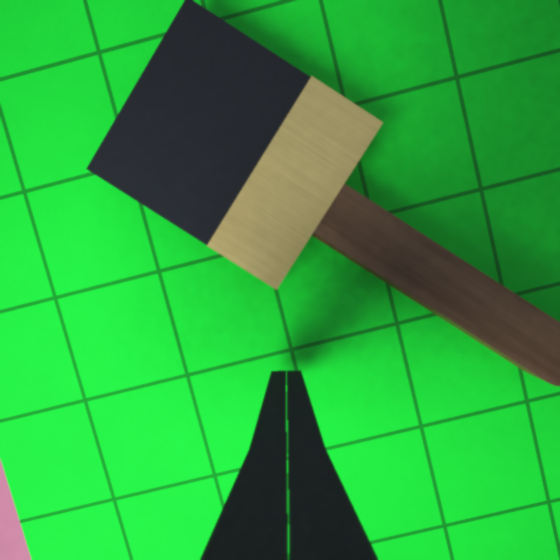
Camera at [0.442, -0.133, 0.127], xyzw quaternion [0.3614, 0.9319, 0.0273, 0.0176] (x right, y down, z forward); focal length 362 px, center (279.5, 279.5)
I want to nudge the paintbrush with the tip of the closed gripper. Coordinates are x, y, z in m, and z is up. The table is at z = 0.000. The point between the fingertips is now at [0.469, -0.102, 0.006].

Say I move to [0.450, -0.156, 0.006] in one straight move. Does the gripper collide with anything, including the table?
Yes.
